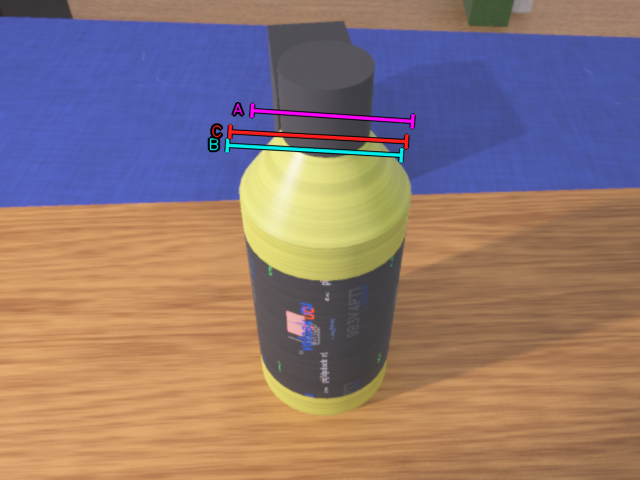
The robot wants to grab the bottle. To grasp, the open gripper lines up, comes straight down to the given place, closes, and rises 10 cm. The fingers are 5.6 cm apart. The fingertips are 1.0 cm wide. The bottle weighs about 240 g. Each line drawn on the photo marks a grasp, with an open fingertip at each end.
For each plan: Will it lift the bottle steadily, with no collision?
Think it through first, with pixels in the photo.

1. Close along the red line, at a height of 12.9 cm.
Open fingertips: [230, 131] and [406, 141]
Way in: clear.
The fingers overlap it by 2.5 cm from their tips.
Width at the pads: 2.8 cm
Once gripped, the pads press on it head-on.
Weight: about 240 g
Center of mass: [324, 270], 0.2 cm horizontally from the middle of where it's gripped
The pads can hold that.
Answer: Yes
